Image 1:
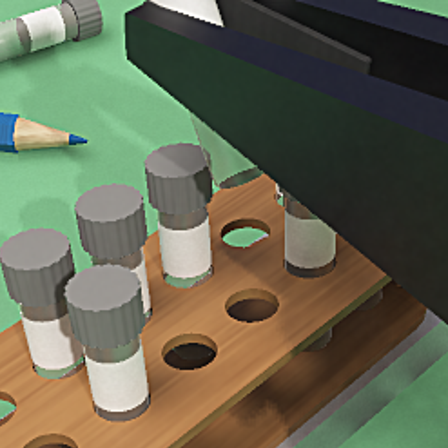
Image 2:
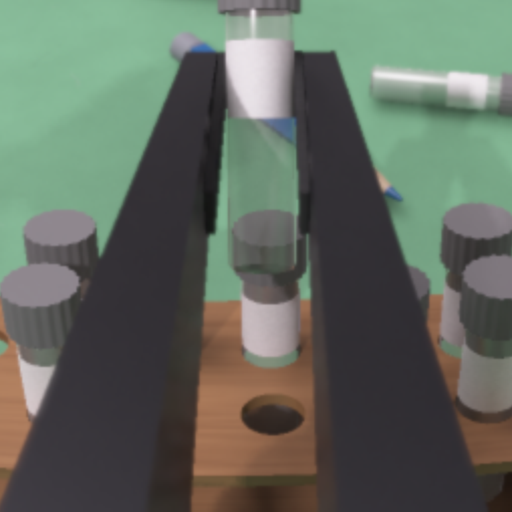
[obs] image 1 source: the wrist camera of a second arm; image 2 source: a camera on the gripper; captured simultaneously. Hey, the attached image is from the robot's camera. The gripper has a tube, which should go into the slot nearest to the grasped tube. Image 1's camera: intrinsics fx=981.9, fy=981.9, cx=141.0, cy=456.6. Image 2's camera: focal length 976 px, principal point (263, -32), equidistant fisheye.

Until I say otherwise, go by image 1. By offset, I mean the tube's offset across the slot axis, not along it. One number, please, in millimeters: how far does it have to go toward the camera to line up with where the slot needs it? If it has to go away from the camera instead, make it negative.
-1.3 mm

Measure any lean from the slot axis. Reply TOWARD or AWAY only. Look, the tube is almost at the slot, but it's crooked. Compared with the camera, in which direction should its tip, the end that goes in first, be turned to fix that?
AWAY

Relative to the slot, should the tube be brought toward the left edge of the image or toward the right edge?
It should be brought toward the right edge.

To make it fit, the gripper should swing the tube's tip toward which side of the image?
Left
